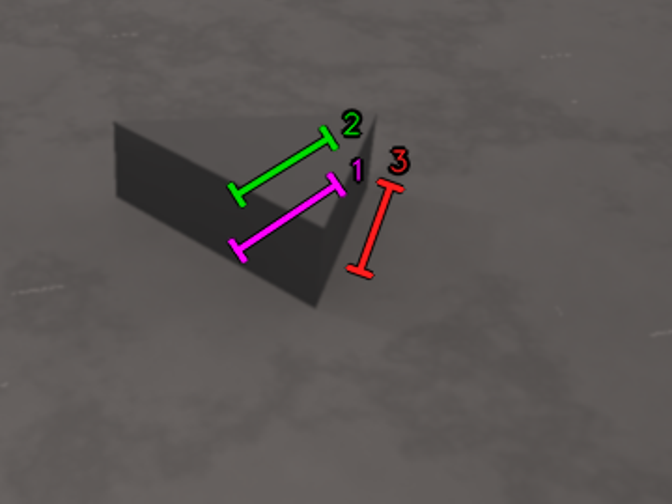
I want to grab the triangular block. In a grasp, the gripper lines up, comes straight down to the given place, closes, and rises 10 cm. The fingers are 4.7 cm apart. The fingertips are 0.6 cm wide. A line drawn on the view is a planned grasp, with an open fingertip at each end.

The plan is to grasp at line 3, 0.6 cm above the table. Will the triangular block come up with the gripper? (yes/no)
no
